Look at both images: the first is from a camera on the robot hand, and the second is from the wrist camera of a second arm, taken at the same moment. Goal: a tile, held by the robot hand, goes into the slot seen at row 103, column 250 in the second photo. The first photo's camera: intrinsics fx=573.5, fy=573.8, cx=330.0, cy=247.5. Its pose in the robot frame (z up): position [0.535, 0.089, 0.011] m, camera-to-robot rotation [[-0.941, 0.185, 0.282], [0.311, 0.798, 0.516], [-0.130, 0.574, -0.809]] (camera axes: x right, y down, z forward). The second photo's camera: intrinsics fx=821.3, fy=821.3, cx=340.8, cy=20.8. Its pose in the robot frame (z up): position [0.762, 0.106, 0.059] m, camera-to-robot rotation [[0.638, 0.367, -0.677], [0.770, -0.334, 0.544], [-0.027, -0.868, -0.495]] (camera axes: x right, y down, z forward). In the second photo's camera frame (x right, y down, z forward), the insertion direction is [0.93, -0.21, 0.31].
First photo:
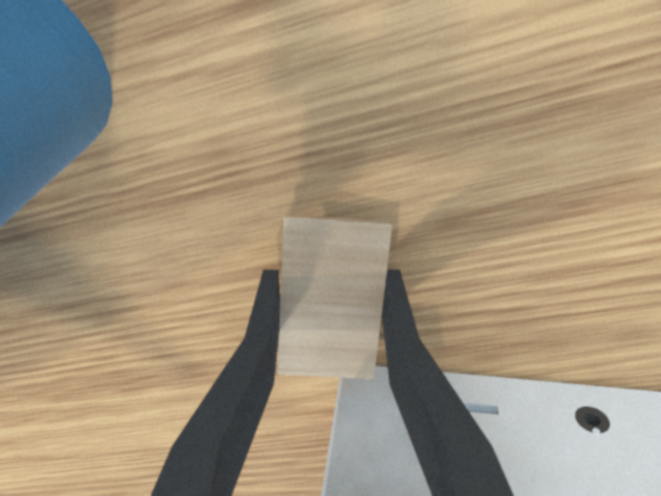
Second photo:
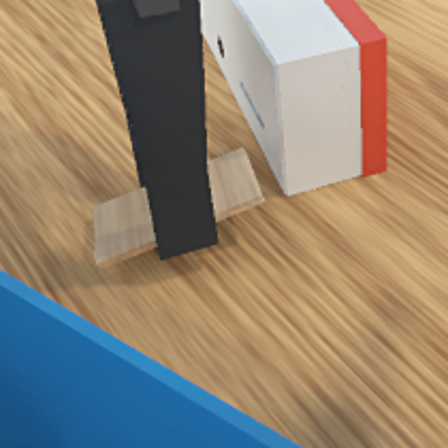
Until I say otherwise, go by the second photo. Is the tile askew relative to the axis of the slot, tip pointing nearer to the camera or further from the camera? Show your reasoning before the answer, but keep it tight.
If it were straight, the tile would be seen about 80° from end-on
It's seen about 90° from end-on
Its back end leans 90 - 80 = 10° further from the camera, so its tip points nearer to the camera
So: Nearer
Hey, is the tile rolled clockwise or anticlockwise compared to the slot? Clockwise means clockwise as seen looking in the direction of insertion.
Anticlockwise
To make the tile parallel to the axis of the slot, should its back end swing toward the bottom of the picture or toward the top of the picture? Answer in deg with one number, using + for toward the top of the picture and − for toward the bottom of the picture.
7
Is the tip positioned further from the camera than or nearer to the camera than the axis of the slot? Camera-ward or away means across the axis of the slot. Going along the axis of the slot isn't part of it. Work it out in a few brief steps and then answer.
The second photo: tip at (254, 173), slot at (250, 103)
The first photo: tip at (325, 374), slot at (449, 405)
Let g be the gap along the axis, d the offset away from the second photo's camera, and s the offset downward in the second photo
s ≈ 22.1 mm
In the second photo it looks 3.9 mm out along the axis: 0.98 g + 0.19 d - 0.01 s = 3.9
In the first photo it looks -36.8 mm across the axis (right is positive): 0.68 d - 0.74 s = -36.8
Solving: g = 10.0 mm, d = -30.1 mm
So: Nearer
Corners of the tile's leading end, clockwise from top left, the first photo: (278, 369), (372, 374), (373, 379), (277, 374)
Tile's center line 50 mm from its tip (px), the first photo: (338, 219)
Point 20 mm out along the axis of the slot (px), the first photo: (457, 359)
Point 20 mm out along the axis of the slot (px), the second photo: (194, 117)
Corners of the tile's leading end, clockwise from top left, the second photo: (243, 146), (262, 195), (265, 201), (246, 153)
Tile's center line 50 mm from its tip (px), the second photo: (95, 237)
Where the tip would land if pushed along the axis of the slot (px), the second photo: (284, 164)
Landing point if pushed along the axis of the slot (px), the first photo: (326, 396)
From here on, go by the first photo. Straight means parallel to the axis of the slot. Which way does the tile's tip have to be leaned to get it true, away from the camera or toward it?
Away
